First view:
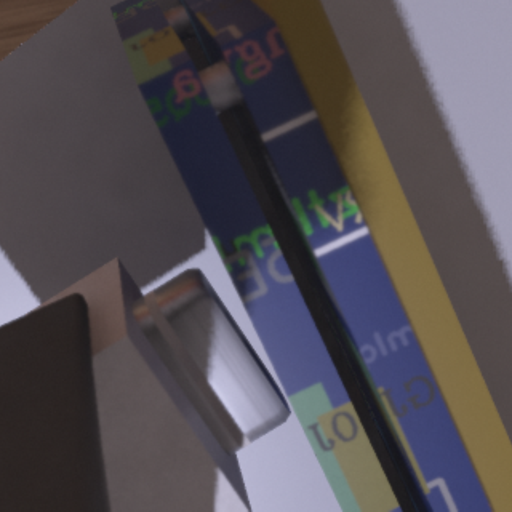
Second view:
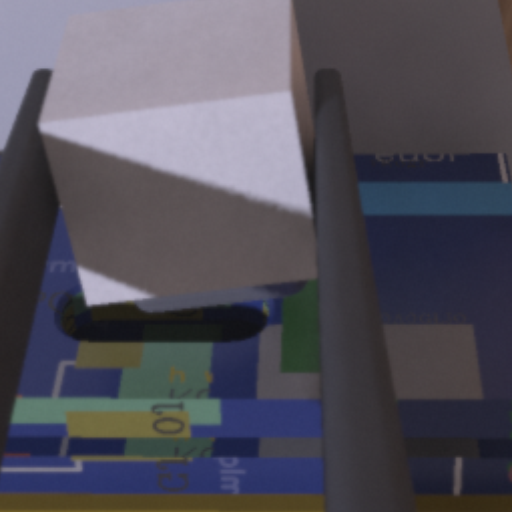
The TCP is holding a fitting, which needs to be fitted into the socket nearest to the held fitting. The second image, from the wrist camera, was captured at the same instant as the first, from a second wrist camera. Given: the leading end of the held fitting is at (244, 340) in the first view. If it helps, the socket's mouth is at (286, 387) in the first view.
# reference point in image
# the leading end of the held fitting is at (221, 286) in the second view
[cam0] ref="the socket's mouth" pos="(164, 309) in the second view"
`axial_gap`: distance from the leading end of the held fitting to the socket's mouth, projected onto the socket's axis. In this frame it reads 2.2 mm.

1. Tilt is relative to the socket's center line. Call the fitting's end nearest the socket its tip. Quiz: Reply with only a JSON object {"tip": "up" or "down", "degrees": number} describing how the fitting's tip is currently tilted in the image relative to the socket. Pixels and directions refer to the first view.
{"tip": "up", "degrees": 6}
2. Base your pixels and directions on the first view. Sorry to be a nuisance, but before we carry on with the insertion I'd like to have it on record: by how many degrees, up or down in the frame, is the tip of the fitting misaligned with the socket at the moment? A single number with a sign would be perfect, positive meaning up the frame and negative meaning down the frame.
+6°
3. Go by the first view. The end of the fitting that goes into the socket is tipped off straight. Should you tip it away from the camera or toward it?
away
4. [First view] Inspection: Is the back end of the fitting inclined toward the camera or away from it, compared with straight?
The back end is inclined 4° away from the camera.
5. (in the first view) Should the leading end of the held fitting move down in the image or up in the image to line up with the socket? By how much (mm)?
down, 7.3 mm
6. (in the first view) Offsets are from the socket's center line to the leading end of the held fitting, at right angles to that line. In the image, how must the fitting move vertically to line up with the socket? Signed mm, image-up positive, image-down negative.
-7.3 mm
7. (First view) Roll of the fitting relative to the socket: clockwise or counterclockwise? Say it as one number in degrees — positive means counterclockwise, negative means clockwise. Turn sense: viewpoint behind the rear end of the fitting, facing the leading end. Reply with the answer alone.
1
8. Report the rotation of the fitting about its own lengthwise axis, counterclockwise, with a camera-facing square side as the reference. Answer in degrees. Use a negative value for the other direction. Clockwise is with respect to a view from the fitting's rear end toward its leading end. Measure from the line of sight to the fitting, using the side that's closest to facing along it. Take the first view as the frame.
-26
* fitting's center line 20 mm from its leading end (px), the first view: (111, 422)
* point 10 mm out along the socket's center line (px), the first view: (214, 421)
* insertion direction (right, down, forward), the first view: [0.90, -0.43, -0.02]
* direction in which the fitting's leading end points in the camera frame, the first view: [0.84, -0.53, -0.06]
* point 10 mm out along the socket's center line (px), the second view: (159, 247)
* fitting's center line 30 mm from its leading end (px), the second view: (179, 87)
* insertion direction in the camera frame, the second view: [0.03, 0.88, 0.47]
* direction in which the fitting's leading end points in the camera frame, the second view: [0.15, 0.88, 0.45]
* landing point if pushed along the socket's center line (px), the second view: (222, 300)
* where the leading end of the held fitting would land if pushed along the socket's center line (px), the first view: (260, 333)
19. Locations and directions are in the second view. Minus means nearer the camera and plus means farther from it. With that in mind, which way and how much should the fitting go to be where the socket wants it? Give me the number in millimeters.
-1.0 mm
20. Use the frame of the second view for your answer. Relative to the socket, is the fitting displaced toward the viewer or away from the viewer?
Away from the viewer
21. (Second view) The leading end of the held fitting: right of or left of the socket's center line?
right
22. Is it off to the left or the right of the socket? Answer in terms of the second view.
right
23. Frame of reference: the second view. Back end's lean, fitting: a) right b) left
b
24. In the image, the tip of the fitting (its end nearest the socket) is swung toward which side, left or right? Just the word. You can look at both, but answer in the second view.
right
